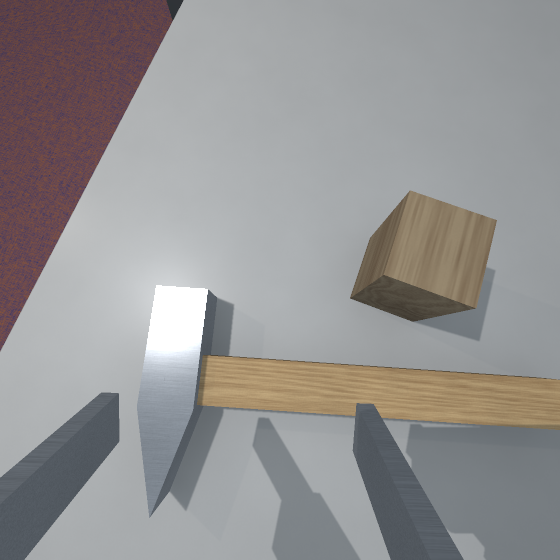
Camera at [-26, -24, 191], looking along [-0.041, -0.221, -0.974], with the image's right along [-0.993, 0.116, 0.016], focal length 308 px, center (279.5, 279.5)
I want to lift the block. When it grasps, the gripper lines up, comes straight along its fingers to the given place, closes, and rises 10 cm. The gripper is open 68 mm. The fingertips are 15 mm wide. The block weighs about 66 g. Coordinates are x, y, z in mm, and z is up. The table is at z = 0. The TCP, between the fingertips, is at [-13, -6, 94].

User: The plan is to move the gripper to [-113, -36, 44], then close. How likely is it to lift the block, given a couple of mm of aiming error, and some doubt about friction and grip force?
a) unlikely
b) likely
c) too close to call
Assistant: a

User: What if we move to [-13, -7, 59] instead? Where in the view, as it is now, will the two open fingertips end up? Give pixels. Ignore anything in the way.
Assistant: [162, 395] and [332, 402]

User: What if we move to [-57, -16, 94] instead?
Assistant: [265, 361] and [489, 371]
